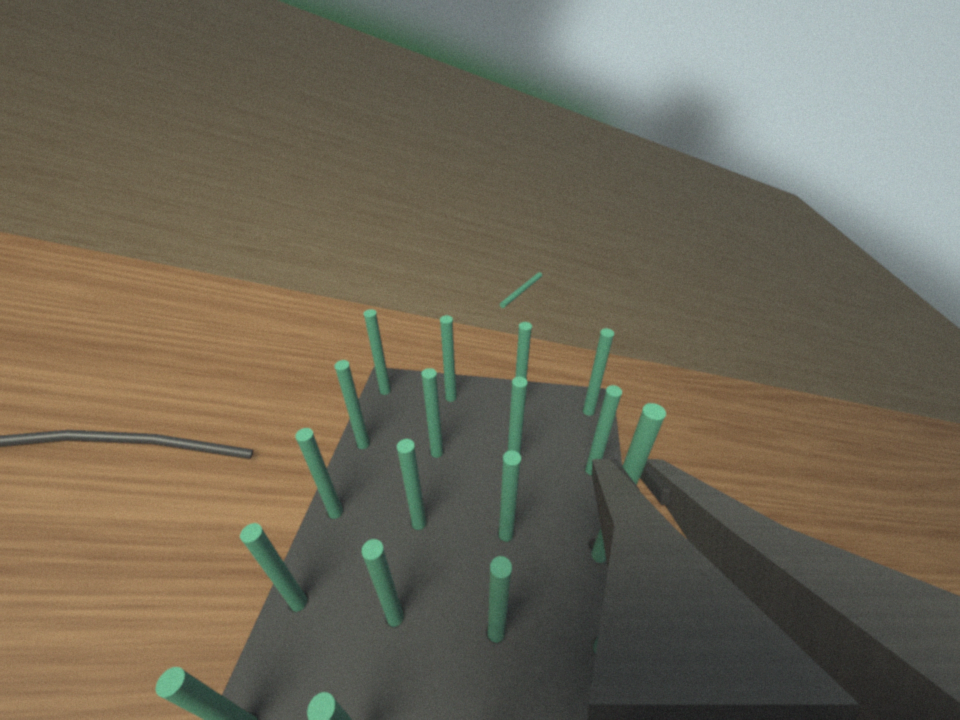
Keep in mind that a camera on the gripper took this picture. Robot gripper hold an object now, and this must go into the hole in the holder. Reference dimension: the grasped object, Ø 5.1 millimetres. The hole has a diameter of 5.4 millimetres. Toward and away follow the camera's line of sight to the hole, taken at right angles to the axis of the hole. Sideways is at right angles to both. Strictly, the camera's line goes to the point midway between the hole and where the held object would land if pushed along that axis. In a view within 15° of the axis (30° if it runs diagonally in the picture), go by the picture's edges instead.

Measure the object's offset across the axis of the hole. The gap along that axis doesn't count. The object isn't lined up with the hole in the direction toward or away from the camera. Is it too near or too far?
Too near

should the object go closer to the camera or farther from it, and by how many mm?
farther from the camera, 4 mm

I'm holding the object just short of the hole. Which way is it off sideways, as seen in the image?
Right.

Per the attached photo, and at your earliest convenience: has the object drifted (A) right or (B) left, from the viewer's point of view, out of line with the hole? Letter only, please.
A

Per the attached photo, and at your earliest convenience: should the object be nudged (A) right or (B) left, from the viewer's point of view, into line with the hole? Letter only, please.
B
